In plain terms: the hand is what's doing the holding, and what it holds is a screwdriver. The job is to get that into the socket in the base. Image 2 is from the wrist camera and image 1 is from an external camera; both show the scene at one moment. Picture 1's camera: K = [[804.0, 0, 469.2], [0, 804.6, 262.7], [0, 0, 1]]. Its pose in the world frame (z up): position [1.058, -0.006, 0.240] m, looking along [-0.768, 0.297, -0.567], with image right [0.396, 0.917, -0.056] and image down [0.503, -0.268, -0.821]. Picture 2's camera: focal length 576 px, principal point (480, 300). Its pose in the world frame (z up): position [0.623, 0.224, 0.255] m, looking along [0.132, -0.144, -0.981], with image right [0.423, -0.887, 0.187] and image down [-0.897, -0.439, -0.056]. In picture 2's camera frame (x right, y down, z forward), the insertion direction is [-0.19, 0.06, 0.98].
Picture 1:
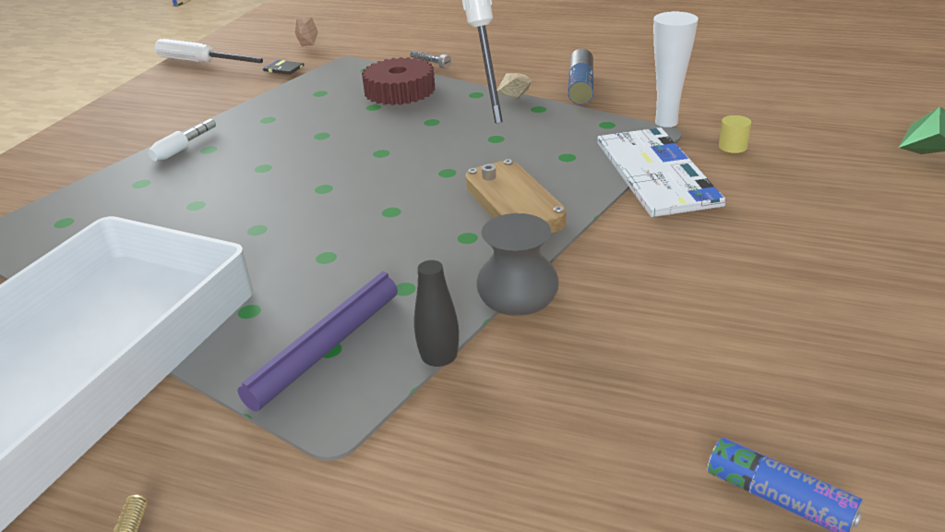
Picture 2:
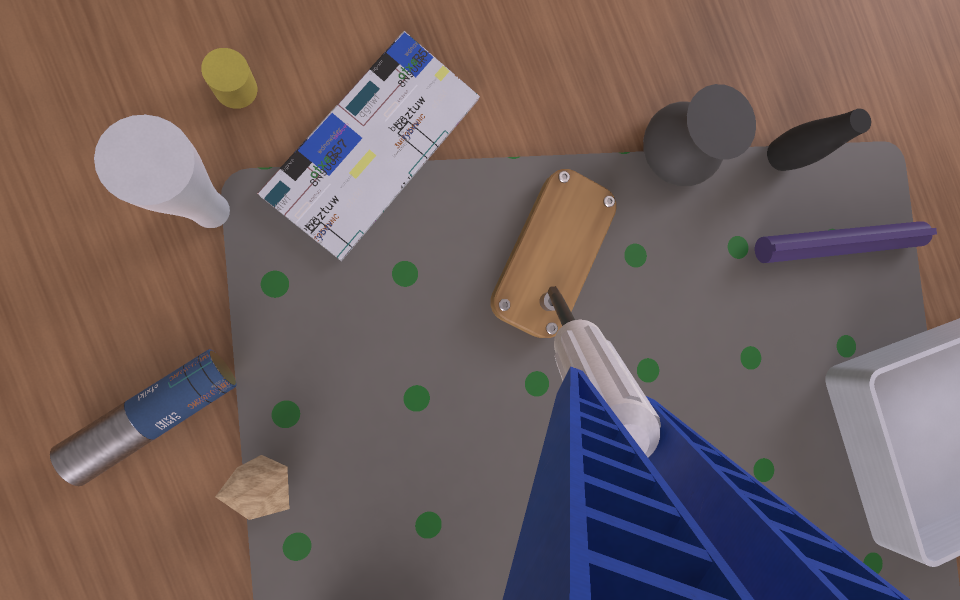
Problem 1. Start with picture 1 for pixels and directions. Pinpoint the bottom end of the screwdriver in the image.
(498, 122)
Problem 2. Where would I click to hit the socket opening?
(488, 167)
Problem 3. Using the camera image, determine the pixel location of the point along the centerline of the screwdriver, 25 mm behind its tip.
(491, 79)
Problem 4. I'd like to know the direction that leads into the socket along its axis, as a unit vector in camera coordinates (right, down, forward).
[0.06, 0.82, 0.57]
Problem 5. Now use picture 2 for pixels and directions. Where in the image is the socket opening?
(553, 300)
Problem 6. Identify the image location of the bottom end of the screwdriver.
(553, 291)
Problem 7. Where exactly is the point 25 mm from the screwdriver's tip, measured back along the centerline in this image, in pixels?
(562, 310)
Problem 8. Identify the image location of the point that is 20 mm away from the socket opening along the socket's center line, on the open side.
(568, 298)
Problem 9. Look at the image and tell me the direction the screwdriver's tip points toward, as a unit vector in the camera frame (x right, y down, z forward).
[-0.01, -0.28, 0.96]
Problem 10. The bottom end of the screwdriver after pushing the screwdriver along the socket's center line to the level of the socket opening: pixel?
(534, 295)
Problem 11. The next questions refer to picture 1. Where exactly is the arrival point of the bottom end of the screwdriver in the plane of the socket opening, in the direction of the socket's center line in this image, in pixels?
(500, 162)
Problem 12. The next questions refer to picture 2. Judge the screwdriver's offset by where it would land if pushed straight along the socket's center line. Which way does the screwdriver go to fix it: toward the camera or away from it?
Away from the camera, 8 mm.
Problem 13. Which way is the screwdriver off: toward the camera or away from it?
Toward the camera, 8 mm.
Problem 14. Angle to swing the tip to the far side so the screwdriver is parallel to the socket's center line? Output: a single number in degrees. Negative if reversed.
-14
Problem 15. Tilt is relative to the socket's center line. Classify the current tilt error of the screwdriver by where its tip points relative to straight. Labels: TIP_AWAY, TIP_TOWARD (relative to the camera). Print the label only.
TIP_AWAY
